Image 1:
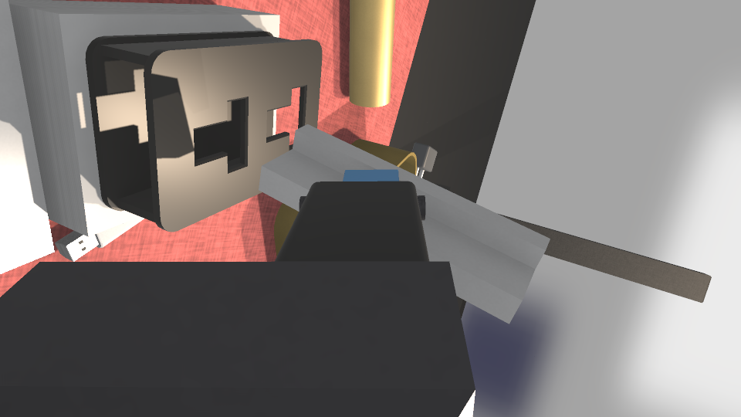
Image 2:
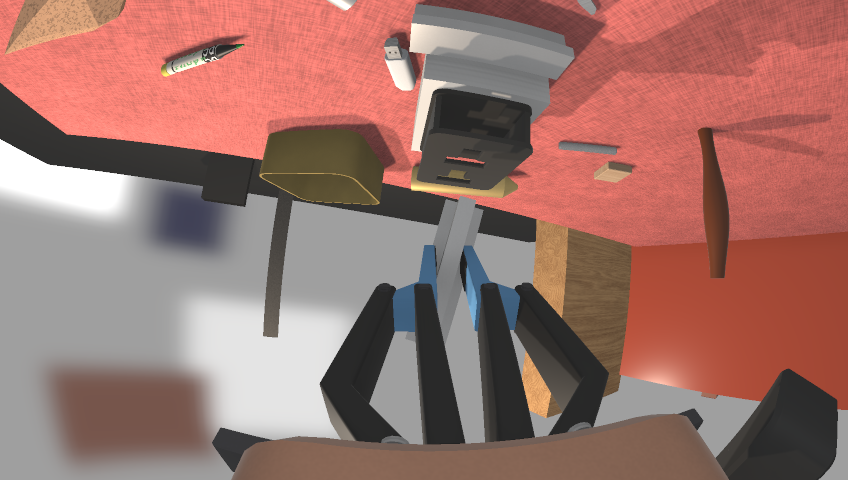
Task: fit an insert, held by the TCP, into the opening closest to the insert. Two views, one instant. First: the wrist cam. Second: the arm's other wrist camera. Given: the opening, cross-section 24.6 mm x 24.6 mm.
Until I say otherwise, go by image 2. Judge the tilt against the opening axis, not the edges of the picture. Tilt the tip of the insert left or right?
Left
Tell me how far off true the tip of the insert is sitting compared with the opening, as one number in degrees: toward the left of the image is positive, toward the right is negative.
-10.6°
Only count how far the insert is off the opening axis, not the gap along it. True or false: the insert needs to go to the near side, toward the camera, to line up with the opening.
False
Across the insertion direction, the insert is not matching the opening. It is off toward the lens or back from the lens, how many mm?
Toward the lens, 4.2 mm.
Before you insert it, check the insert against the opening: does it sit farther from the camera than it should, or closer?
Closer
